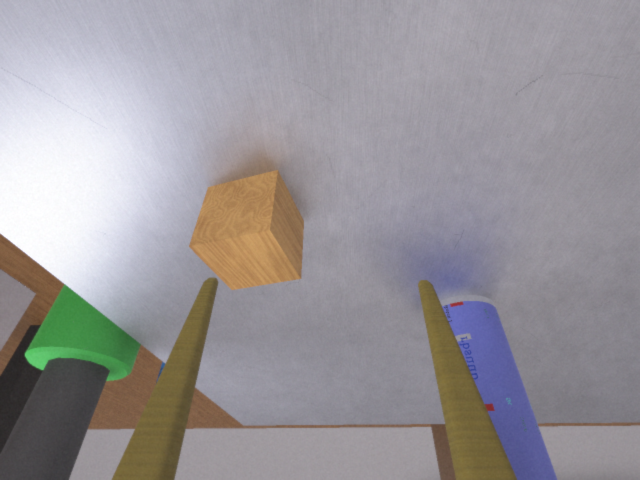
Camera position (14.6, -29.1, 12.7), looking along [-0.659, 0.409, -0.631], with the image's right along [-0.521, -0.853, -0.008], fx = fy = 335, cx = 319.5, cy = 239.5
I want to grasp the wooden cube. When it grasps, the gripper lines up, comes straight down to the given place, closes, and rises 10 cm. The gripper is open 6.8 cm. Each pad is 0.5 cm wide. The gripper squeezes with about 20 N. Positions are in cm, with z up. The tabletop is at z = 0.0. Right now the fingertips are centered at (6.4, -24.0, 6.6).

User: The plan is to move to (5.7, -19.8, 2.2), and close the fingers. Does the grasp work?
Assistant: Yes.

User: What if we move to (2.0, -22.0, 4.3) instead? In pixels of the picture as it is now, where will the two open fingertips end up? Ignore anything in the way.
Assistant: (263, 293) and (401, 295)

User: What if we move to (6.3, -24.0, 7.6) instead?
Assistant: (213, 308) and (425, 311)
